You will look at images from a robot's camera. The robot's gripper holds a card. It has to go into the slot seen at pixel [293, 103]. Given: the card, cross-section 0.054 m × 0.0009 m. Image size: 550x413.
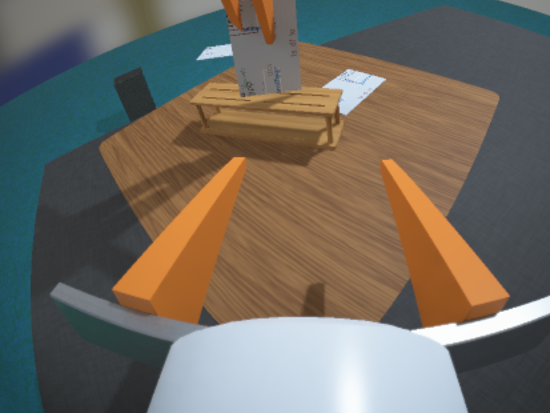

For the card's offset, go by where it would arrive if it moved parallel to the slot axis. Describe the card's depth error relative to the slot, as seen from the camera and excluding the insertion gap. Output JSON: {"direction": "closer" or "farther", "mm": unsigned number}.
{"direction": "farther", "mm": 16}
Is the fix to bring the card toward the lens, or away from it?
Toward the lens, 16 mm.
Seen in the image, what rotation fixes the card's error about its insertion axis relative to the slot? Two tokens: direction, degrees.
clockwise 26
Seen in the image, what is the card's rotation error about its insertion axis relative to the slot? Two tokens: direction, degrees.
anticlockwise 26
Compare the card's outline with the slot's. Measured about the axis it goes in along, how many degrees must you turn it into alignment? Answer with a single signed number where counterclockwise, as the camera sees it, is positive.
-26 degrees
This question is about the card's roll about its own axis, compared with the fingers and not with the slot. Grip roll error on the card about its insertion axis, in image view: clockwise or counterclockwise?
counterclockwise
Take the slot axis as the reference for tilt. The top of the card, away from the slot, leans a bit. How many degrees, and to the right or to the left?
3° to the right
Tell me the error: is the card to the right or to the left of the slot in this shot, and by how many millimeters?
To the left, 17 millimeters
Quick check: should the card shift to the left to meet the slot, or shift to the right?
It should shift to the right.
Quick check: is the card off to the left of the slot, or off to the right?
It's off to the left.
